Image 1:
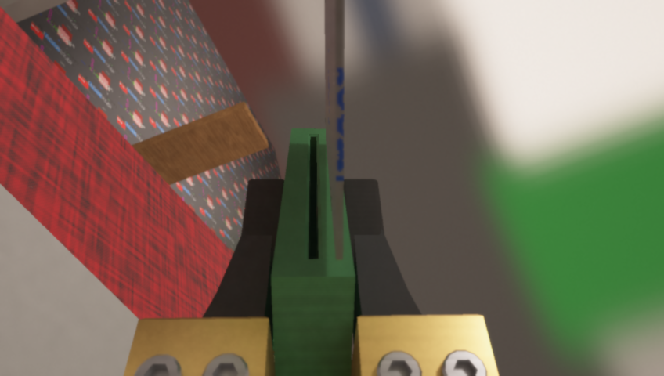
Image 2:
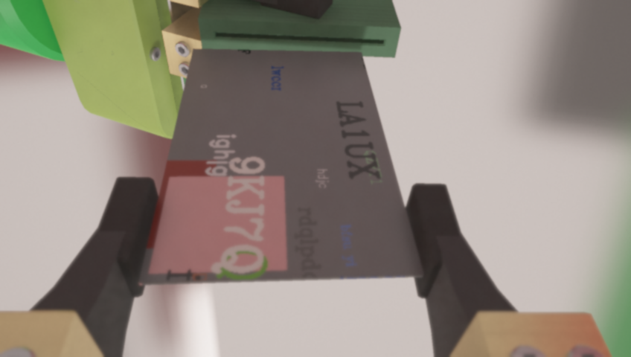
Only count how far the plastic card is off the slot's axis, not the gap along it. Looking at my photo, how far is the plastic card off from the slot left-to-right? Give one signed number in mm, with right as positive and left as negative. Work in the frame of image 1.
+3 mm
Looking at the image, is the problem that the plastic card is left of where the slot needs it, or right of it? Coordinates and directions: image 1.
It's right of it.
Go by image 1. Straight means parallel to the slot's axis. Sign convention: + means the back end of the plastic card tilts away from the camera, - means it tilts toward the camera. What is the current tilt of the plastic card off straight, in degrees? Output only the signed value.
+2
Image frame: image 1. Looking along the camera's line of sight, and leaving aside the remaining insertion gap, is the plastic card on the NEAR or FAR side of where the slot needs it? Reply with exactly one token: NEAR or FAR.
NEAR
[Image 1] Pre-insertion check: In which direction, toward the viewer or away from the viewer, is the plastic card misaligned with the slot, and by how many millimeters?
Toward the viewer, 7 mm
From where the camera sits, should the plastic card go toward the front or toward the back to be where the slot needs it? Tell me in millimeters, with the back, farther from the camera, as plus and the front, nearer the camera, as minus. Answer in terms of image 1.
+7 mm
